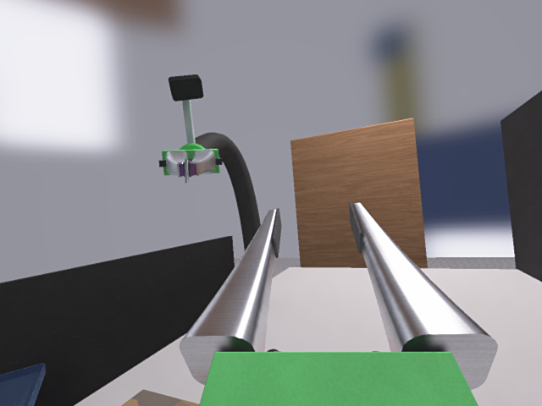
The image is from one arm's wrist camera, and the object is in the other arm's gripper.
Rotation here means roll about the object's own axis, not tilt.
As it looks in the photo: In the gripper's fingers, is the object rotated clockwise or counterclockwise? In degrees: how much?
clockwise, 4°
